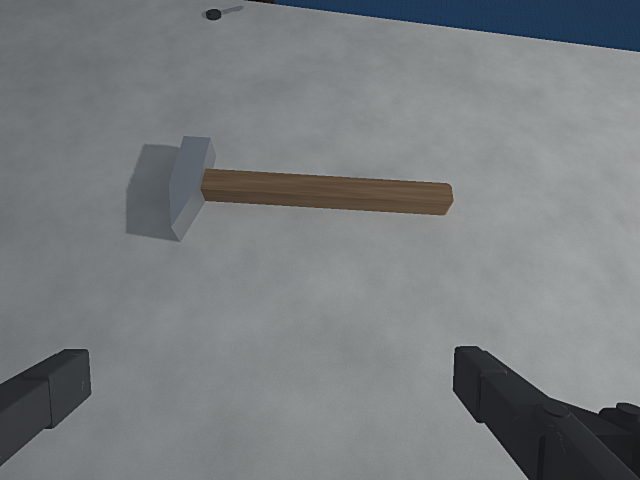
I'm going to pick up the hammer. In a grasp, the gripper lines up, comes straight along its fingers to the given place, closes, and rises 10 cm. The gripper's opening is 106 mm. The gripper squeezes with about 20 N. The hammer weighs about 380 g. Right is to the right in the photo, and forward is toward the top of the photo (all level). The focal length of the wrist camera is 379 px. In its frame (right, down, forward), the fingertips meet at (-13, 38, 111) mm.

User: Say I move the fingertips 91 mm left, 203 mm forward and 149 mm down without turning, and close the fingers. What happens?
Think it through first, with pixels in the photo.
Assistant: Open fingertips: (138, 161) and (258, 162)
Their height above the table: 11 mm
Way in: clear.
The fingers overlap it by 19 mm from their tips.
Width at the pads: 24 mm
Once gripped, the pads press on it head-on.
Weight: about 380 g
Center of mass: (209, 180)
The pads can hold that.
Answer: It's held firmly, and lifts cleanly.

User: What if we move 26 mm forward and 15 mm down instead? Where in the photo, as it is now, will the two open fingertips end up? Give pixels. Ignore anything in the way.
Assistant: (133, 302) and (427, 301)

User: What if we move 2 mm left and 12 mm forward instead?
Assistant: (94, 332) and (439, 330)

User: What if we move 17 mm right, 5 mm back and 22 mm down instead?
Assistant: (172, 400) and (484, 397)

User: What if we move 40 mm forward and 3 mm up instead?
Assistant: (122, 246) and (436, 246)

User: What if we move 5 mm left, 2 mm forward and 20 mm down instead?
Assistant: (108, 376) and (419, 373)

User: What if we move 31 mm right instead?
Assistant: (198, 372) and (555, 369)

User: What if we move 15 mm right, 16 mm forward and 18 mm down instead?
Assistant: (173, 332) and (470, 330)
